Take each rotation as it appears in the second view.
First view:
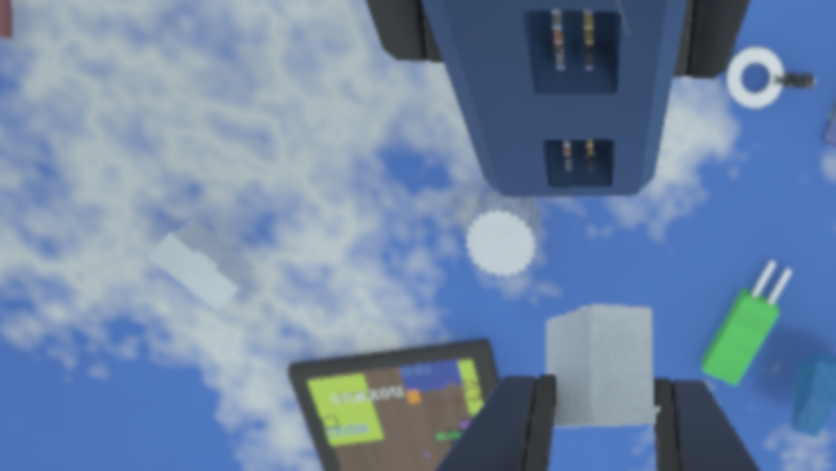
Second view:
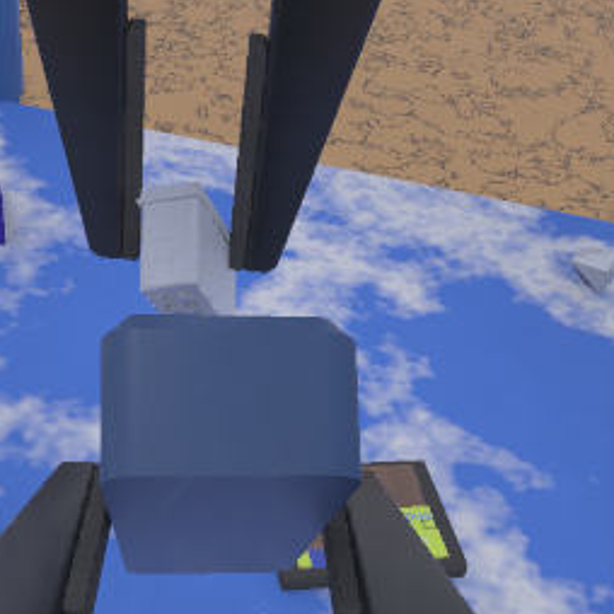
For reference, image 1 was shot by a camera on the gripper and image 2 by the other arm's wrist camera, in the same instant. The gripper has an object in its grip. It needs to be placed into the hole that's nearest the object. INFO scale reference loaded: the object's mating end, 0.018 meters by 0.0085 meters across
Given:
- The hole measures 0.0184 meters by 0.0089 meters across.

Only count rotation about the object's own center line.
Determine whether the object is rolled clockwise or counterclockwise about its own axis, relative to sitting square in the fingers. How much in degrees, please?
counterclockwise, 22°

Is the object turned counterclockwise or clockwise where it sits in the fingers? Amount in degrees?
counterclockwise, 22°
